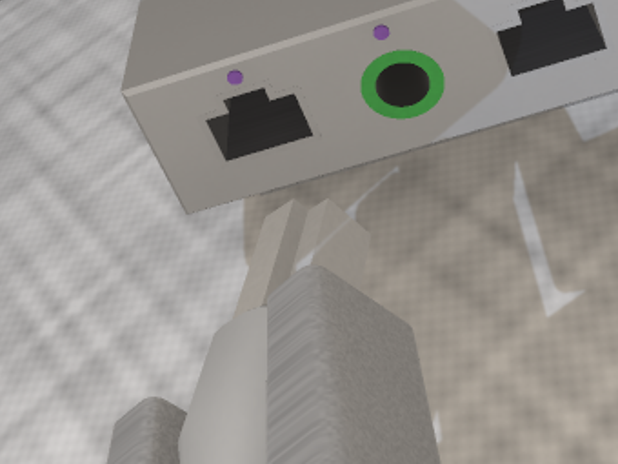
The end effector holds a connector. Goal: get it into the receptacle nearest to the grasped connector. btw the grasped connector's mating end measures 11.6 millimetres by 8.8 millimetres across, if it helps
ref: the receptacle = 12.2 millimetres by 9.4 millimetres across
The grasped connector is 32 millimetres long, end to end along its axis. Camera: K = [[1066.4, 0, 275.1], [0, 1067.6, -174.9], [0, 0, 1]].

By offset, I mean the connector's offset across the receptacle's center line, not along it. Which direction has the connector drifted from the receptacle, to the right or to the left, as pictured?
It has drifted to the right.
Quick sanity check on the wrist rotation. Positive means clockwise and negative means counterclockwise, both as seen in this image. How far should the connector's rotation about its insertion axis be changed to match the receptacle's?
28°
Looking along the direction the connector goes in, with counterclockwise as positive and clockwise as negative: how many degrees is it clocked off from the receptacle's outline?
28°
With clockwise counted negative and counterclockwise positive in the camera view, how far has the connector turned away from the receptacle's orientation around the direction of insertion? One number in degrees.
+28°
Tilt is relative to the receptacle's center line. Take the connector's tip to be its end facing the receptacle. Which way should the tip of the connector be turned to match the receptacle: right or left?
Left
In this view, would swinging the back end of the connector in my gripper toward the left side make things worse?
Yes
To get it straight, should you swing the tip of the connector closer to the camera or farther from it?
farther
